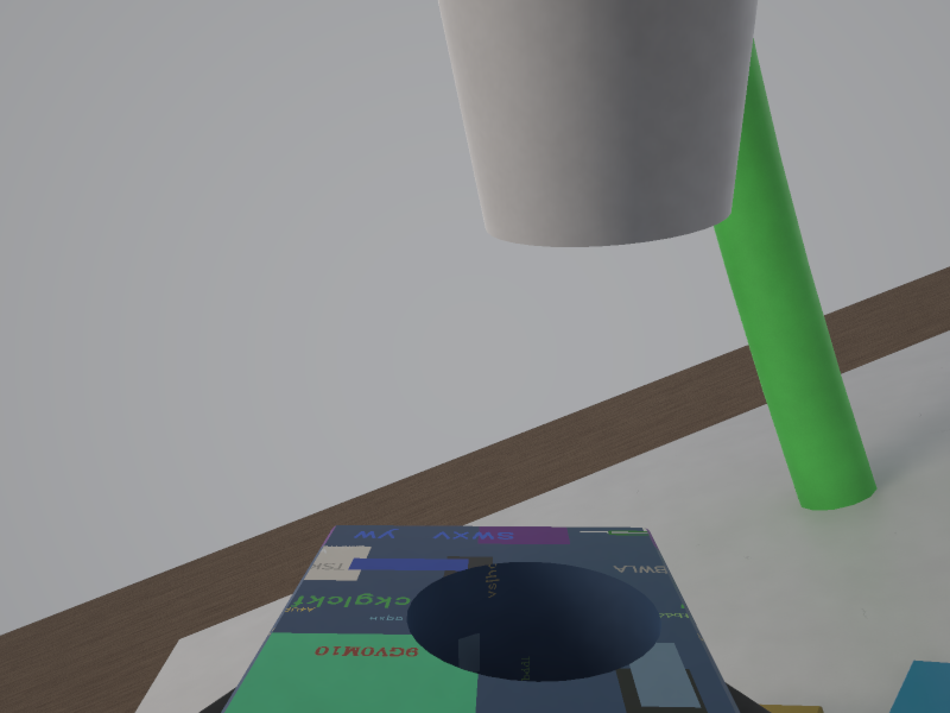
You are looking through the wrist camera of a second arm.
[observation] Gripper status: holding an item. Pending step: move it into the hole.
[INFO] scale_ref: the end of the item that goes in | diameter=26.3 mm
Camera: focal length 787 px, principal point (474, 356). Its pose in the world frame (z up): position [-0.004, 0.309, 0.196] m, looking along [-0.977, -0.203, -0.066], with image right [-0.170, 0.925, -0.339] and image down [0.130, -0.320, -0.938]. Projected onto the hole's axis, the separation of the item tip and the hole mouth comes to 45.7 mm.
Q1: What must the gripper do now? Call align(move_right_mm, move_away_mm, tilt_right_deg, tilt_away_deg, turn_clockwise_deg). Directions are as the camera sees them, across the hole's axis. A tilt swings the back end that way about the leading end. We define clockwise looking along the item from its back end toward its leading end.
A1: align(-7.7, -1.3, 4, 14, 0)
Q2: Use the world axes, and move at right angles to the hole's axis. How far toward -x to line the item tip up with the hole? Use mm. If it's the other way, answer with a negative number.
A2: -1.7
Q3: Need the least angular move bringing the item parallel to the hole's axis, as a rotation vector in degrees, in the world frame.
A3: [-3, -13, 5]
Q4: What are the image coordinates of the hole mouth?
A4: (532, 612)
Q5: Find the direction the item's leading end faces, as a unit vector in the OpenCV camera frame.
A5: [0.10, 0.92, 0.37]
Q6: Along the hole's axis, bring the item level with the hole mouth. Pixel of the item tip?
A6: (598, 610)
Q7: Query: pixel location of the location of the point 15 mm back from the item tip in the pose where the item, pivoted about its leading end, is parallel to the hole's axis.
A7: (607, 73)
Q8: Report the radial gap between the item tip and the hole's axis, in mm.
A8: 7.8
